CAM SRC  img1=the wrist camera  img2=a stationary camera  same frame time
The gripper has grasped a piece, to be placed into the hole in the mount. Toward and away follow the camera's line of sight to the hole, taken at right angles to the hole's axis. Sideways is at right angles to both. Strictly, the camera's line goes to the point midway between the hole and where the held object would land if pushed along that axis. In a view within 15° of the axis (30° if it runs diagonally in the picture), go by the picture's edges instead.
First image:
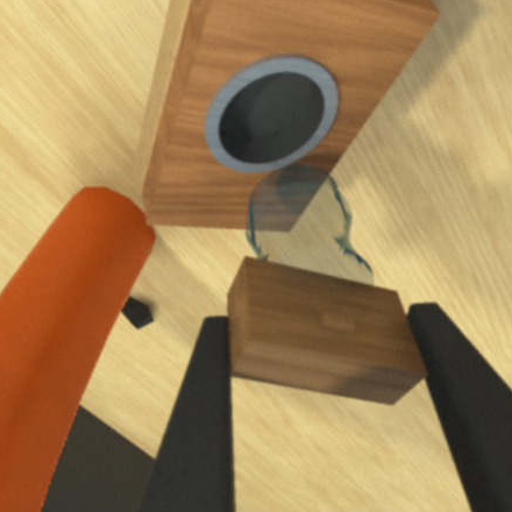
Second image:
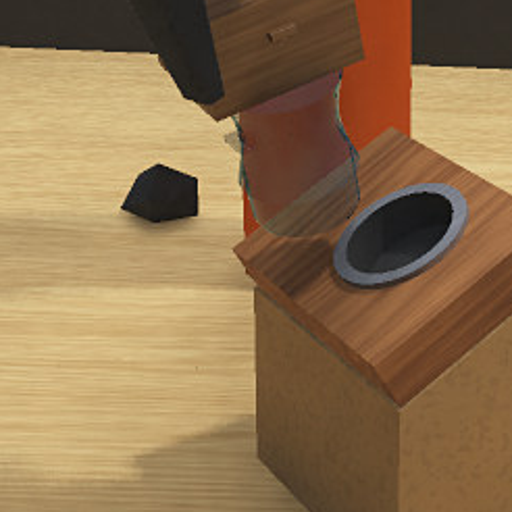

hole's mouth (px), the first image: [271, 122]
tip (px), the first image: [293, 203]
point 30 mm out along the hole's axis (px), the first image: [298, 196]
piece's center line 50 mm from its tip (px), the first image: [315, 314]
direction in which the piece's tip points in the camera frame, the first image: [0.02, -0.74, 0.67]
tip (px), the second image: [307, 205]
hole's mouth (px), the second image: [399, 231]
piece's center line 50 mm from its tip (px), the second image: [273, 52]
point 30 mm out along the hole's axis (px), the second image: [350, 150]
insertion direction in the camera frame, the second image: [0.35, 0.72, 0.60]
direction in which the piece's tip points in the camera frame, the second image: [0.05, 0.78, 0.62]
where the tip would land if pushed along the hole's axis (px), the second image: [328, 238]
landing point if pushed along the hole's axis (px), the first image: [283, 174]
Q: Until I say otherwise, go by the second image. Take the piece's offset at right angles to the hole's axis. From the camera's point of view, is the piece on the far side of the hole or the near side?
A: The far side
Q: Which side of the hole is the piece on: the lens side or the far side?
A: the far side
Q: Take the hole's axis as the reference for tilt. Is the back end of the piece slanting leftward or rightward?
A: It slants rightward.
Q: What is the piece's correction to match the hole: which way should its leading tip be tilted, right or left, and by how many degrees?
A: Right, 16.5 degrees
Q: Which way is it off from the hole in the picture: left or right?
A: Left
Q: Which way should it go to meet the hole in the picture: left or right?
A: Right
